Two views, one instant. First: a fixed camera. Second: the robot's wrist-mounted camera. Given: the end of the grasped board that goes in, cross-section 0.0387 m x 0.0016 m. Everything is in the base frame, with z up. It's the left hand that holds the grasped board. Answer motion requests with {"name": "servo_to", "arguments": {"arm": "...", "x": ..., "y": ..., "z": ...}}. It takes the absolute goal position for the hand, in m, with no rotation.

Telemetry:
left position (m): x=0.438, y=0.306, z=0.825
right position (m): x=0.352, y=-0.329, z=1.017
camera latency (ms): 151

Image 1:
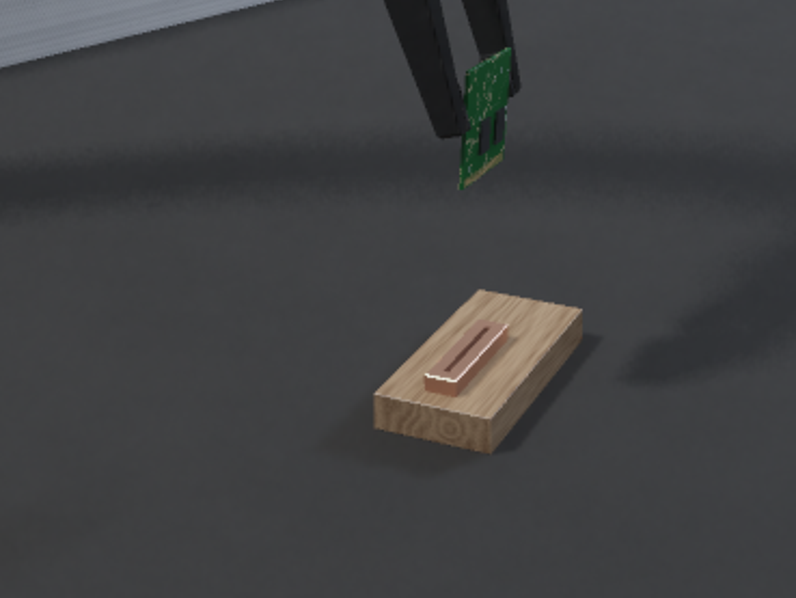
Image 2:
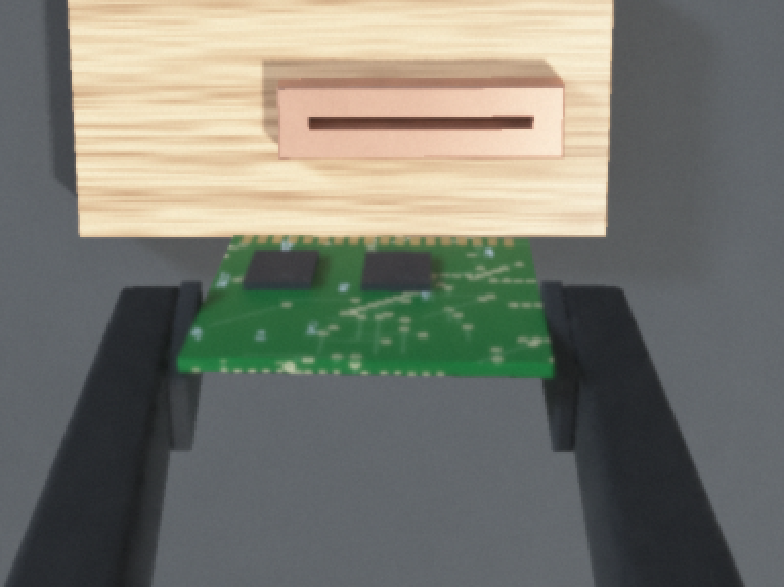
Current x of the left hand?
0.438
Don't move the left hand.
{"name": "servo_to", "arguments": {"arm": "left", "x": 0.438, "y": 0.306, "z": 0.825}}
